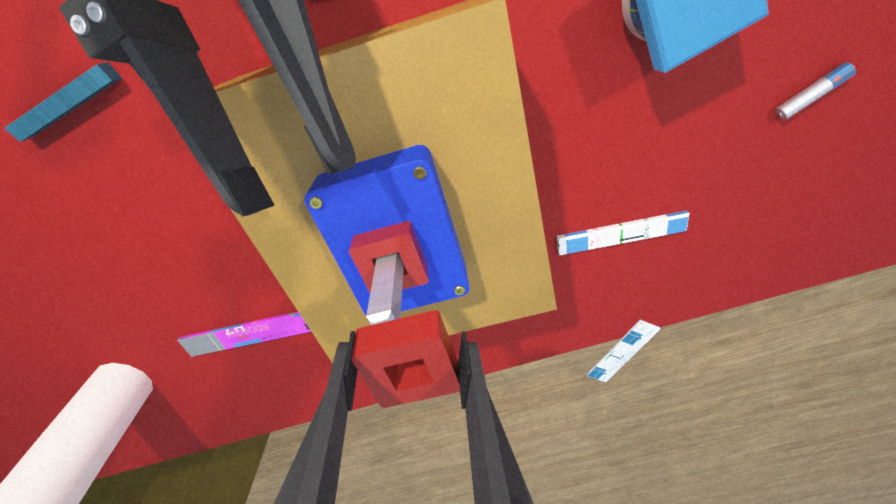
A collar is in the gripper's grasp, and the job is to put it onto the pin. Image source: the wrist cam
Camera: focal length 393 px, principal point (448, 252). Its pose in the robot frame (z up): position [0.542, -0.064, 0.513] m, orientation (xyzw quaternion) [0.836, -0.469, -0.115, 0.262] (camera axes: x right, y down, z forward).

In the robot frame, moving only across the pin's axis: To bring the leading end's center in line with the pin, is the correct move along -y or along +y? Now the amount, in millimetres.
8 mm +y
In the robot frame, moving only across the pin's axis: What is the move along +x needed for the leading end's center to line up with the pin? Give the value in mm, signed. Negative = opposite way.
-7
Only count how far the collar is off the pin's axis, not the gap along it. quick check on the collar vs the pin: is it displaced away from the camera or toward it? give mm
toward the camera, 3 mm
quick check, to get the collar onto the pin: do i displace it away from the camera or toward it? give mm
away from the camera, 3 mm
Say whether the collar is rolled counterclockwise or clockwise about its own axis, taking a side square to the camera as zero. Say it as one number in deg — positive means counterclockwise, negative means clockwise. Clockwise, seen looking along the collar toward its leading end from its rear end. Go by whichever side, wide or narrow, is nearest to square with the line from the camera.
18
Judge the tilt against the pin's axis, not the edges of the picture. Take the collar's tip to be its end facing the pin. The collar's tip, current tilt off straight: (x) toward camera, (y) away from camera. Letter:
x
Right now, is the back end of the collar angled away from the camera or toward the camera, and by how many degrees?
Away from the camera, 3 degrees
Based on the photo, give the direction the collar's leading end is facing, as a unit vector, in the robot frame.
[0.03, 0.04, -1.00]
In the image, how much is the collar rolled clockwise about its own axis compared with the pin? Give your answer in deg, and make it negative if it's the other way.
1
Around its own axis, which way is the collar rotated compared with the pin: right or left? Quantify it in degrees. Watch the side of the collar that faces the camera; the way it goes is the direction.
1 degree right
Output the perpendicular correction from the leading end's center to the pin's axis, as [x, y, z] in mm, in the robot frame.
[-7.4, 8.2, 0.0]
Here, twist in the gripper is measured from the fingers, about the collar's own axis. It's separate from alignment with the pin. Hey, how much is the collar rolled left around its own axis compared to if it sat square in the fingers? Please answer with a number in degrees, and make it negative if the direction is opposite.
18
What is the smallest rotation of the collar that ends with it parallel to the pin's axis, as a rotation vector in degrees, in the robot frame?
[-2, 2, 0]
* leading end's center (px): (409, 346)
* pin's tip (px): (382, 325)
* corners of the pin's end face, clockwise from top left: (372, 322), (387, 318), (392, 329), (378, 333)
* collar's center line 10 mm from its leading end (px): (409, 369)
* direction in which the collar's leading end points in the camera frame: [-0.07, -0.58, 0.81]
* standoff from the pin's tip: 13 mm
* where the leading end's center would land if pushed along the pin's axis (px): (410, 321)
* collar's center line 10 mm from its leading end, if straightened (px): (408, 368)
